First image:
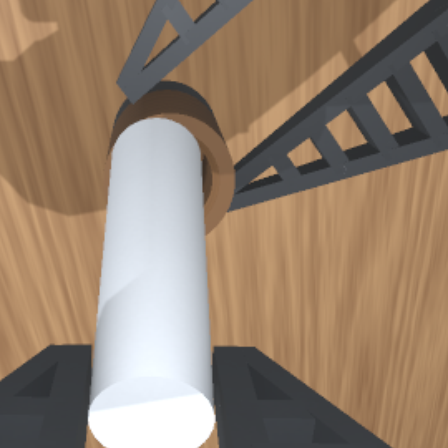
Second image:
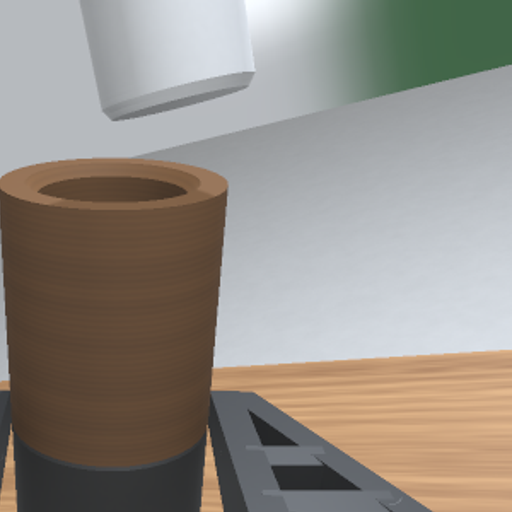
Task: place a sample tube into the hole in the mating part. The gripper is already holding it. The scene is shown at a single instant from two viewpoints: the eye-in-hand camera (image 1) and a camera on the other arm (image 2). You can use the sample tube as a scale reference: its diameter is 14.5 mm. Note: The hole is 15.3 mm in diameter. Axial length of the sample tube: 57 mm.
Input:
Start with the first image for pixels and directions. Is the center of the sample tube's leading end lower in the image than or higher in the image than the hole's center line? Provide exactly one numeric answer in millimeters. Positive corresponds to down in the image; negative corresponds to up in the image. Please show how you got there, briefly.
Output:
Leading end at [156, 157], hole at [169, 183]
Gap along the axis ≈ 7.4 mm
Pushed straight in, it lands at [156, 147]
Its miss has a component of 35.6 px up in the image
Scale that way ≈ 5.94 px/mm
Offset = 35.6 / 5.94 = 6.0 mm
Answer: -6.0

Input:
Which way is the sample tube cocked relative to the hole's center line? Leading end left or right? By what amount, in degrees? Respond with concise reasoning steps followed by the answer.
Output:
Leading end at [156, 157]
50 mm back along its center line: [152, 375]
If it were straight, that would be at [160, 260]
The difference has a component of 7.2 px left
At about 8.77 px/mm, that's 7.2 / 8.77 = 0.8 mm
Its tail end leans asin(0.8 / 50) = 1° that way, so its leading end points right
Answer: 1° right

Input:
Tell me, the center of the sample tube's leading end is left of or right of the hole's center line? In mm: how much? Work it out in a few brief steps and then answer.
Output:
Leading end at [156, 157], hole at [169, 183]
Gap along the axis ≈ 7.4 mm
Pushed straight in, it lands at [156, 147]
Its miss has a component of 13.6 px left
Scale that way ≈ 5.78 px/mm
Offset = 13.6 / 5.78 = 2.4 mm
Answer: 2.4 mm left

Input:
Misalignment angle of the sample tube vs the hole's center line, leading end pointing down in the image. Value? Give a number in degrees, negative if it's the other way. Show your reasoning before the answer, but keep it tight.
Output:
Leading end at [156, 157]
50 mm back along its center line: [152, 375]
If it were straight, that would be at [160, 260]
The difference has a component of 123.0 px down in the image
At about 8.11 px/mm, that's 123.0 / 8.11 = 15.2 mm
Its tail end leans asin(15.2 / 50) = 18° that way, so its leading end points up in the image
Answer: -18
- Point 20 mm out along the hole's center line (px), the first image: [172, 216]
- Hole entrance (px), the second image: [112, 180]
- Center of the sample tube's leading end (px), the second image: [179, 103]
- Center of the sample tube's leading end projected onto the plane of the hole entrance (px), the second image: [175, 185]
